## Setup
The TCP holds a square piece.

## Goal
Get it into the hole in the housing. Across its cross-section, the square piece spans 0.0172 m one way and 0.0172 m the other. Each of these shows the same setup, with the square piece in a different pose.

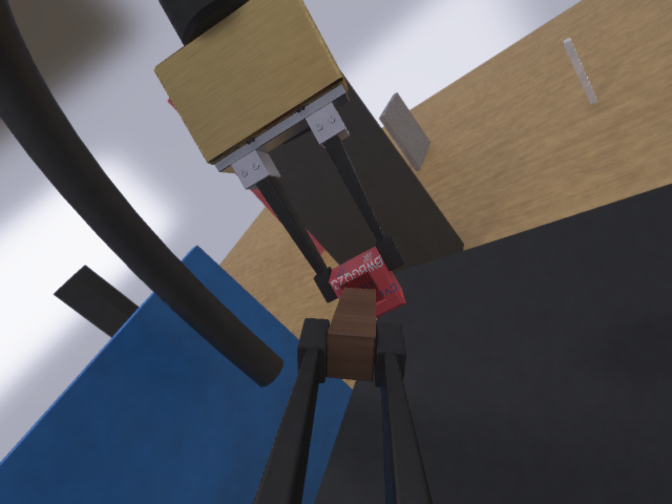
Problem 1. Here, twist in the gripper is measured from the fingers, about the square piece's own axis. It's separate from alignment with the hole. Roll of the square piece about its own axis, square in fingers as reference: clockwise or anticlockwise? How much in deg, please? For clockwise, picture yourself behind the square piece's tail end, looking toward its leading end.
0°
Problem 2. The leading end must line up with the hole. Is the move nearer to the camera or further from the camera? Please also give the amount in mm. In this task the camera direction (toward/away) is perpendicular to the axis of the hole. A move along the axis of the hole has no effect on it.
0.8 mm nearer
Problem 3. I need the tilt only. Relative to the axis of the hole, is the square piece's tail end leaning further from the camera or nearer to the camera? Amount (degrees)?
8° nearer
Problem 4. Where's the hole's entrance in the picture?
[361, 293]
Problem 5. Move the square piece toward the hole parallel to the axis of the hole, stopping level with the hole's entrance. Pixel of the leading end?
[359, 294]

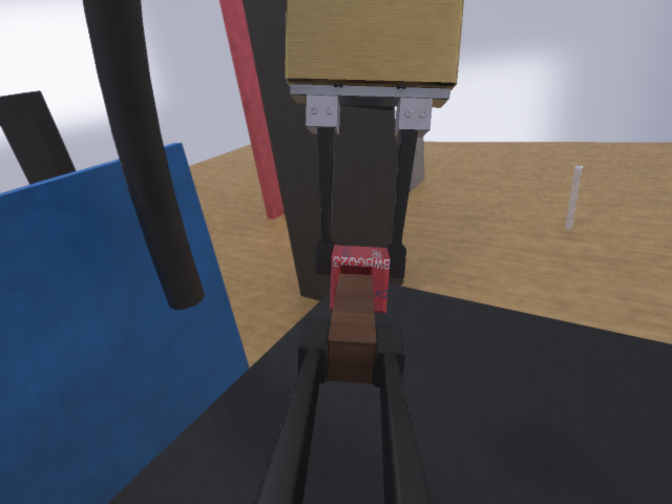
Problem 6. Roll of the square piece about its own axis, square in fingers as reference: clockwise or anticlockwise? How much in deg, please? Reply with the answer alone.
0°
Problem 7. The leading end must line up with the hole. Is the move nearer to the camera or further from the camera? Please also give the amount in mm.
0.0 mm
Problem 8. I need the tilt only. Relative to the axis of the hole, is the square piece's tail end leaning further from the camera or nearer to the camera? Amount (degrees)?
0°
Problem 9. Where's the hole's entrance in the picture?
[354, 283]
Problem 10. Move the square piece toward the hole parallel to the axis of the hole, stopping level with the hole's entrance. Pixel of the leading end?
[354, 283]

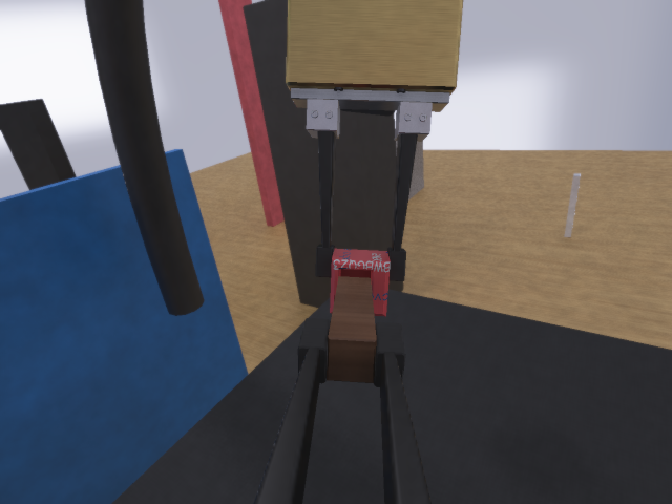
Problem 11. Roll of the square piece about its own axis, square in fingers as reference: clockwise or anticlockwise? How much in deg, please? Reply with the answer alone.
0°
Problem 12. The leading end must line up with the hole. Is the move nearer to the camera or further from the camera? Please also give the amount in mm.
0.4 mm nearer
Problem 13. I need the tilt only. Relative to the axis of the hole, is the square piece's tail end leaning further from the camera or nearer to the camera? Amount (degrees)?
1° nearer
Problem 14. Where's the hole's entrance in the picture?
[355, 285]
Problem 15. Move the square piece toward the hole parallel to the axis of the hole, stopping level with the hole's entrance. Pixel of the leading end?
[354, 286]

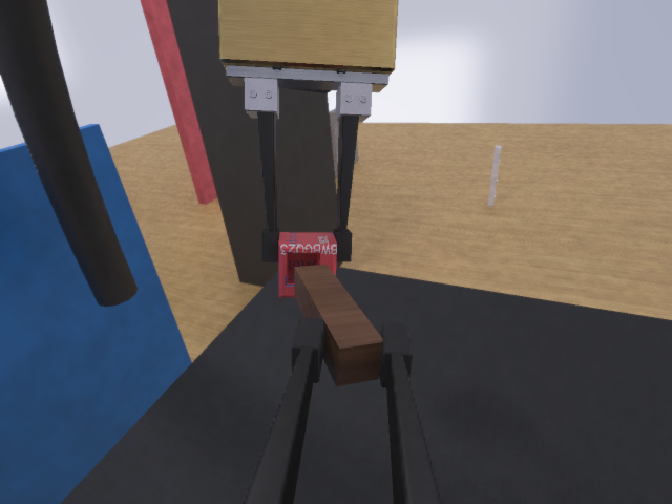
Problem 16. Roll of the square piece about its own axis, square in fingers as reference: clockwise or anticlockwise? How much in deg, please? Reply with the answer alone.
1° clockwise
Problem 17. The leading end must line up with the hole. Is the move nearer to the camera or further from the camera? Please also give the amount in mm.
0.6 mm nearer
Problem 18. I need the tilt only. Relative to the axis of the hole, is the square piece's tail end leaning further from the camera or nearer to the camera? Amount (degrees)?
4° further
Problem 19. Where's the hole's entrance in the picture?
[303, 269]
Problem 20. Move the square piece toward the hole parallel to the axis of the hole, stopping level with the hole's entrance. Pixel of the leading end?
[309, 270]

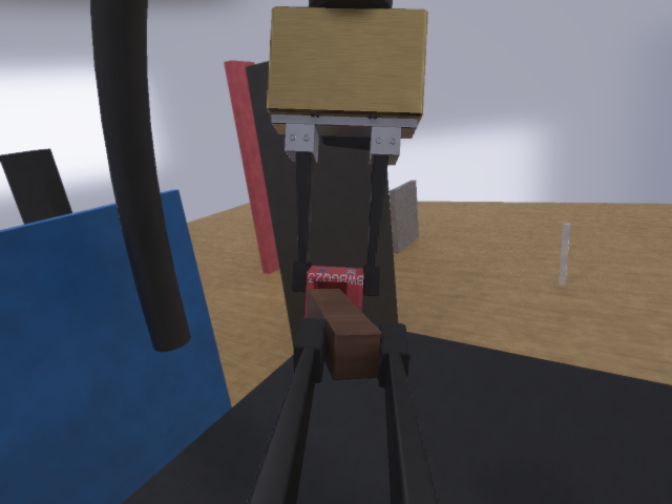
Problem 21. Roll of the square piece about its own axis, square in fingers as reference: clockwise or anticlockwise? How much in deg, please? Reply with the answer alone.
0°
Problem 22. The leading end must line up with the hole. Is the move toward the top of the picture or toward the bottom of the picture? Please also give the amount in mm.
0.2 mm down
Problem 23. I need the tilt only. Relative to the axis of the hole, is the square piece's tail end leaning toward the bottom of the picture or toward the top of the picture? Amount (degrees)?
1° down
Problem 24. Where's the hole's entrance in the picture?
[329, 299]
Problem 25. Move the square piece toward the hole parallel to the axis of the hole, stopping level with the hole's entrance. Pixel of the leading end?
[325, 298]

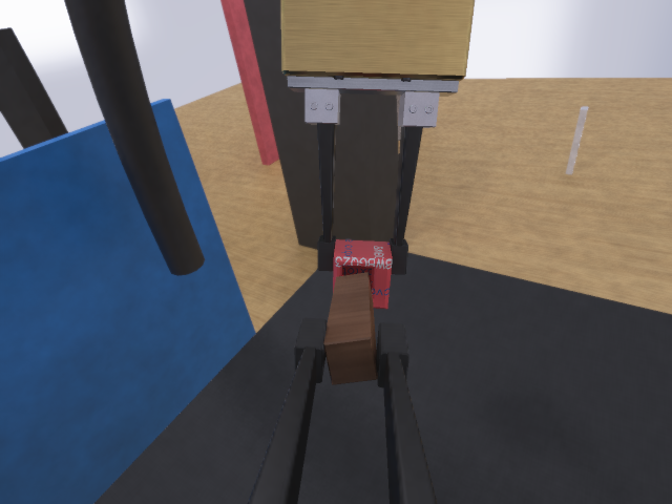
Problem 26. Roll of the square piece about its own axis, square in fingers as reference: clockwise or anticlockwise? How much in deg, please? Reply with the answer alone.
12° anticlockwise
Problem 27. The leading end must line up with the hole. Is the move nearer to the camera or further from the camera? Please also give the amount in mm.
1.8 mm further
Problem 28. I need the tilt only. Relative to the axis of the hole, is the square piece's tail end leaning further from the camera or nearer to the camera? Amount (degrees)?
8° nearer
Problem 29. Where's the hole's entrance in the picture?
[357, 282]
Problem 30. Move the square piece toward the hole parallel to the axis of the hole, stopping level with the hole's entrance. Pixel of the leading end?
[354, 279]

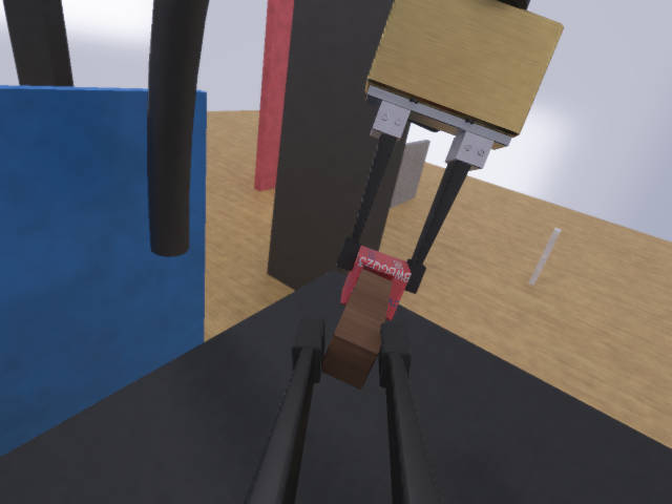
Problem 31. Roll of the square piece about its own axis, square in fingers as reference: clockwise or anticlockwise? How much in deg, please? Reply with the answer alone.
19° clockwise
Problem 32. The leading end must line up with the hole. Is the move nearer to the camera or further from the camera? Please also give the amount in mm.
6.4 mm further
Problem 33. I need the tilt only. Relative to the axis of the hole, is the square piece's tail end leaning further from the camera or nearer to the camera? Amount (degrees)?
0°
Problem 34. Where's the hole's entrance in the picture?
[372, 286]
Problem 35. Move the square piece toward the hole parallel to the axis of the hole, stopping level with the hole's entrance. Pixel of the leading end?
[370, 275]
